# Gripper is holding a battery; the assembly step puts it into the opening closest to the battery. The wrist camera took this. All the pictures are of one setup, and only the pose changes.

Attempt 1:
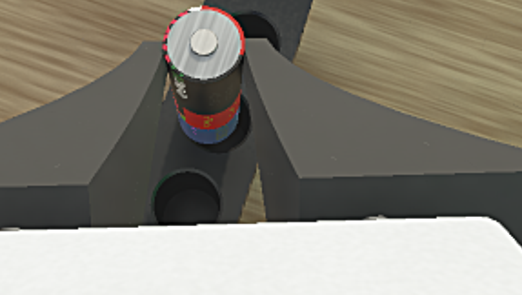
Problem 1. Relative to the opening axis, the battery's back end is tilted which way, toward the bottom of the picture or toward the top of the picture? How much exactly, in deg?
0.0°
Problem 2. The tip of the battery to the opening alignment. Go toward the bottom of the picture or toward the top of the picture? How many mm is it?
down, 1 mm
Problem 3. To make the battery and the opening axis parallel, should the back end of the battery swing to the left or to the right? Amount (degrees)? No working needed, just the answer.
0.0°

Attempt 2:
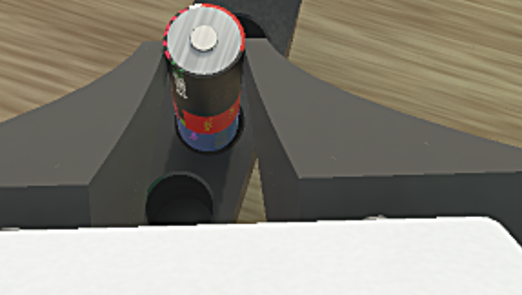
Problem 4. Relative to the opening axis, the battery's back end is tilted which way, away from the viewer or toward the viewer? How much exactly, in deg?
0.0°
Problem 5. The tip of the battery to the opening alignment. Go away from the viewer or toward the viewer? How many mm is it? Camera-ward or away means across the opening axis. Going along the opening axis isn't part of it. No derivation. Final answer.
0 mm
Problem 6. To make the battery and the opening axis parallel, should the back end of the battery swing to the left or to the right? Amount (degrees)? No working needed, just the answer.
left, 0.1°

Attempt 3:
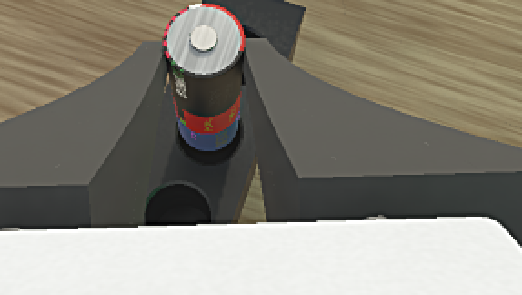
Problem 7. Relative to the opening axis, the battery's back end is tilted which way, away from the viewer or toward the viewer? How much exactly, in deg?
0.0°
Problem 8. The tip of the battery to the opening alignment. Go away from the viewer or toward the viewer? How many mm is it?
toward, 2 mm
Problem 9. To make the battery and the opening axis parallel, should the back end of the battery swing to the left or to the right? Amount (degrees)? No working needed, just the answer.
0.0°

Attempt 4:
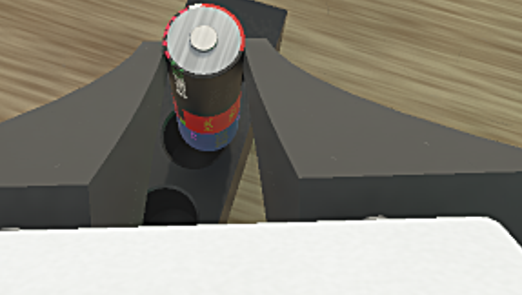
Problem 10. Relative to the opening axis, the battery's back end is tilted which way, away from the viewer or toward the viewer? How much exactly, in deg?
0.0°
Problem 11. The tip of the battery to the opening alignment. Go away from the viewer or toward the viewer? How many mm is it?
toward, 2 mm
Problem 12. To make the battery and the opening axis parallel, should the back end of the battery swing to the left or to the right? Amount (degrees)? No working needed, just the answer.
0.0°

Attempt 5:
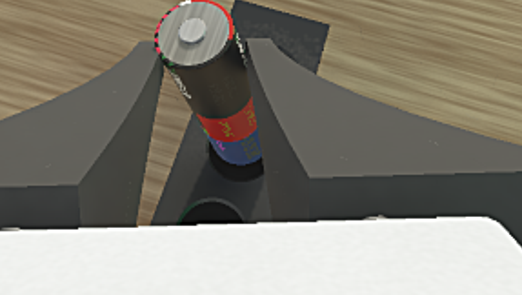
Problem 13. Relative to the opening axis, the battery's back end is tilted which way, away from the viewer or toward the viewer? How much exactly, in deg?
away, 0.6°
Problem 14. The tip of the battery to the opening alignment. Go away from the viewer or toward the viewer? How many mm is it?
toward, 2 mm
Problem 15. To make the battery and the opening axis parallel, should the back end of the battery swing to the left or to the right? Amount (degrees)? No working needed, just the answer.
right, 11.9°

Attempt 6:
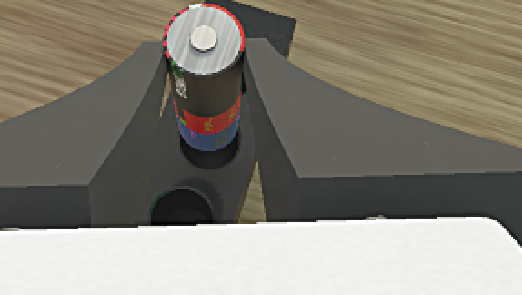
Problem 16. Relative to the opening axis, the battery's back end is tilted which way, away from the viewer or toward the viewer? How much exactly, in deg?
0.0°
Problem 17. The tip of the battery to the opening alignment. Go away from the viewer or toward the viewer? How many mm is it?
0 mm
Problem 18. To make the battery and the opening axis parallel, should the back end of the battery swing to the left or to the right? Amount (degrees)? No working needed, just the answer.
0.0°

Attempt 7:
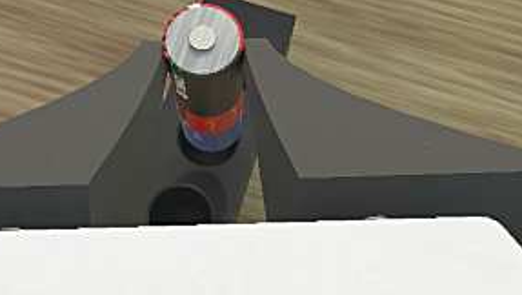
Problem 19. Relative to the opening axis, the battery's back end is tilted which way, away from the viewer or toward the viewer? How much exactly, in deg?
away, 0.3°
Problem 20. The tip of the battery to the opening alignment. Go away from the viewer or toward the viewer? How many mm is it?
away, 1 mm
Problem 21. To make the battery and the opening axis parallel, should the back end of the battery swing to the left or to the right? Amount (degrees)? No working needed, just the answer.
right, 1.3°

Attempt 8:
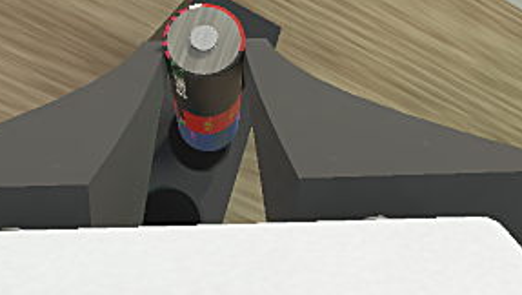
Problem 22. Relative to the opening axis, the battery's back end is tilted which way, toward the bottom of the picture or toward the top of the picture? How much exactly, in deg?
up, 0.8°
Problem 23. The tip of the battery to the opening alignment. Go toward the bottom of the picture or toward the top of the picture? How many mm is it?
down, 3 mm
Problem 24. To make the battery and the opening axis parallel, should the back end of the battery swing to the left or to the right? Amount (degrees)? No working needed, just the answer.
right, 24.6°
